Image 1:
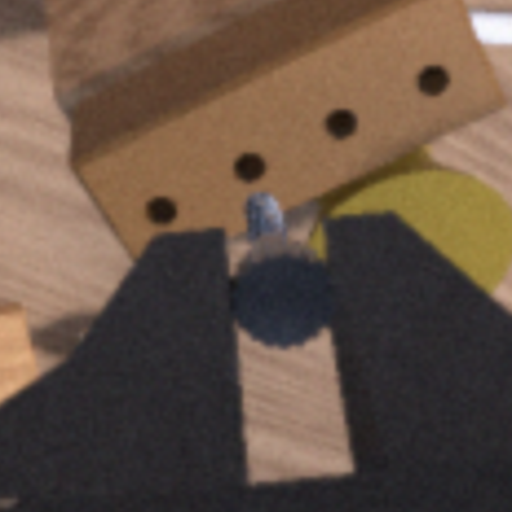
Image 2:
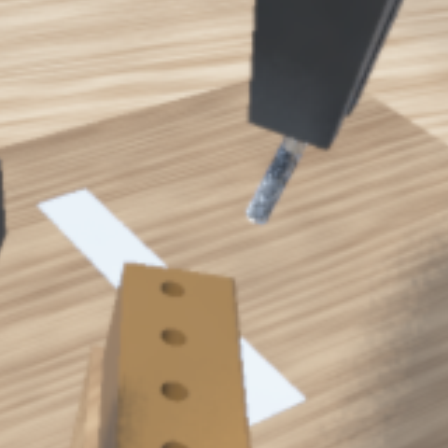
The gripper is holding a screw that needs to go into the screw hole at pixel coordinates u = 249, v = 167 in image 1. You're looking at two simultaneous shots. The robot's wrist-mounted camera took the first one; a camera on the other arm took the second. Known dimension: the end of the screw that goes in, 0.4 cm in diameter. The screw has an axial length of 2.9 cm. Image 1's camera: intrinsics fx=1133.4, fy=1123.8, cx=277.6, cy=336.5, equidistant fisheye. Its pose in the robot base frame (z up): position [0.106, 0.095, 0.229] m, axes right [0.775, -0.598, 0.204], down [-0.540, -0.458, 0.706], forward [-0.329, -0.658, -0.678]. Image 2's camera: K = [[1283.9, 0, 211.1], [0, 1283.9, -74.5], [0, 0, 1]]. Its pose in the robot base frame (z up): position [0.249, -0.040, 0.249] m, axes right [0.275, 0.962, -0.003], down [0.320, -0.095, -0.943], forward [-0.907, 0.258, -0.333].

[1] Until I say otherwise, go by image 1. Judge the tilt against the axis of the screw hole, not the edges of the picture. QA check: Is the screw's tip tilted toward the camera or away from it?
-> The tip is tilted 11° away from the camera.

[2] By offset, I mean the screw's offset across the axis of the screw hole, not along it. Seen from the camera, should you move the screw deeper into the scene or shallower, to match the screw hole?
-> Deeper
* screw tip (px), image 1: (260, 208)
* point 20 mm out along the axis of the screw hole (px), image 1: (264, 238)
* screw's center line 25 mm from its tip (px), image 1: (280, 285)
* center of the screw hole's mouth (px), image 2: (173, 337)
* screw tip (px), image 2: (256, 217)
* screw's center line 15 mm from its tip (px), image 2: (292, 146)
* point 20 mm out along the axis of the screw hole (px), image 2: (196, 241)
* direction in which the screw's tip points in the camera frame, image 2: [-0.39, 0.85, 0.35]
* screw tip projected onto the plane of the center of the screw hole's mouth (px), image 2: (221, 354)
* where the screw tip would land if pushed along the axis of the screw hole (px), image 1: (239, 111)
